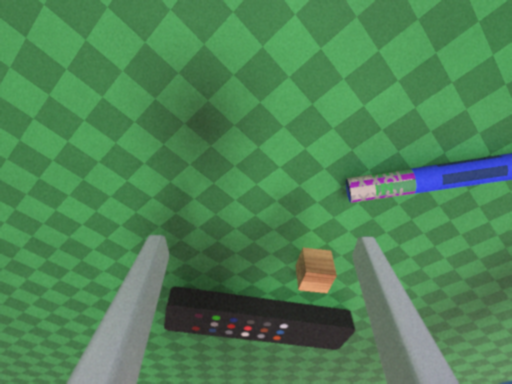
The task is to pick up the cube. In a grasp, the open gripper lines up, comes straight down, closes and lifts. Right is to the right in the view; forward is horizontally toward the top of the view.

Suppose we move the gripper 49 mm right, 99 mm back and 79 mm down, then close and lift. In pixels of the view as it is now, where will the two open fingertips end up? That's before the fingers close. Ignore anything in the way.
(277, 252) and (367, 252)

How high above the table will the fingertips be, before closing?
10 mm

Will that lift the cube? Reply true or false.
false
